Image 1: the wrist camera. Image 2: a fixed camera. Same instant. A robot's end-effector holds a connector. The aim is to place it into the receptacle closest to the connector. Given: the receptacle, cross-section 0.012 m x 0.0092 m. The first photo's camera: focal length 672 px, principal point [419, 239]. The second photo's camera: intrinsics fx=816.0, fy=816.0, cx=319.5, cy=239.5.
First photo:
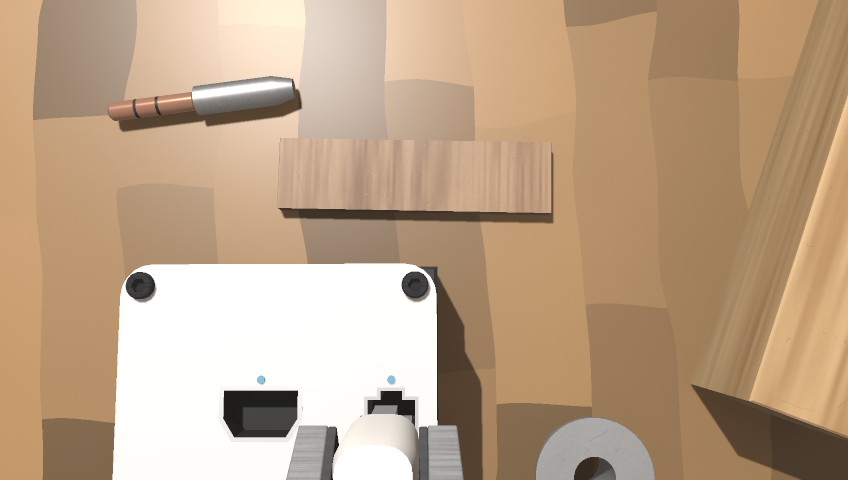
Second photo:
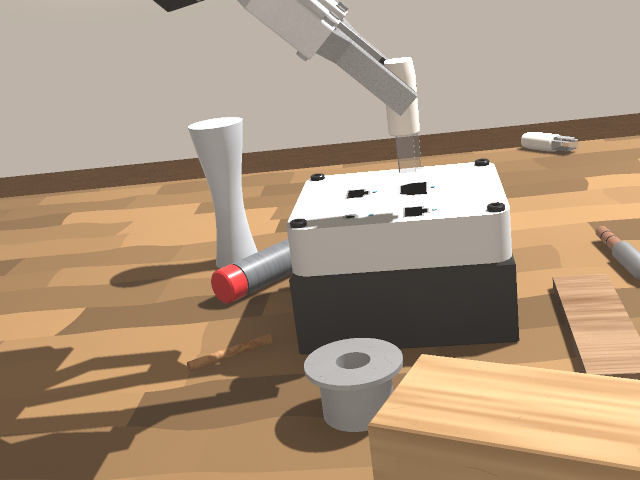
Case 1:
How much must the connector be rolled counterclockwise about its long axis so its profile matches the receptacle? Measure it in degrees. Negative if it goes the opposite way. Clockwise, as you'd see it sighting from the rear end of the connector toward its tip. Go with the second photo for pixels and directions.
0

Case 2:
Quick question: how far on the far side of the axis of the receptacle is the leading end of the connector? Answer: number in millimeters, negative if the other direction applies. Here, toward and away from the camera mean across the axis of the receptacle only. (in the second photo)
0.1

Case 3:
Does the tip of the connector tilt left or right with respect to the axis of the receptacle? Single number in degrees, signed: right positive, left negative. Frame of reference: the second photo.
0

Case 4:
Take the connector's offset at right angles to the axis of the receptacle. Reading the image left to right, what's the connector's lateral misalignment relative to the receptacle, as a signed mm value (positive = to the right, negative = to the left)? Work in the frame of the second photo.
-0.8 mm

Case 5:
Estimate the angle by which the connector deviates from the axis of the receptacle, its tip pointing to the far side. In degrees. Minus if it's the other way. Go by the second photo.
1

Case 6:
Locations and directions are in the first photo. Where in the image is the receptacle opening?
[391, 413]

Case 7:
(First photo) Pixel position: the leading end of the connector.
[386, 430]

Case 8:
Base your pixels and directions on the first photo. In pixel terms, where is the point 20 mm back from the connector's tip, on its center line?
[381, 449]

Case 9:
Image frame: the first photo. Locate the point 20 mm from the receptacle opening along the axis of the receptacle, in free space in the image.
[385, 428]

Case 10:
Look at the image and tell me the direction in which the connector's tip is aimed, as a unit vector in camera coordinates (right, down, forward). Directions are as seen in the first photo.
[0.00, 0.10, 1.00]

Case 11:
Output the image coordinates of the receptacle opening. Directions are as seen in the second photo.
[413, 211]

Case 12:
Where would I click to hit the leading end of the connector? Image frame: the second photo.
[407, 168]

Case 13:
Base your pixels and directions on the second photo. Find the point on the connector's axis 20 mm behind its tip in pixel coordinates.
[403, 119]

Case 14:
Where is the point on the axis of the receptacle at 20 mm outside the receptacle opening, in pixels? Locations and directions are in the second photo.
[409, 163]

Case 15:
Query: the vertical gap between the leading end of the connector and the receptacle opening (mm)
18.0

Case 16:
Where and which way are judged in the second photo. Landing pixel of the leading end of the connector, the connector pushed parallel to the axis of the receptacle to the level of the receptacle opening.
[411, 211]

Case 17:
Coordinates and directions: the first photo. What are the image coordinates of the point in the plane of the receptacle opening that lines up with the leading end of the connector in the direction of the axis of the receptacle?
[390, 417]
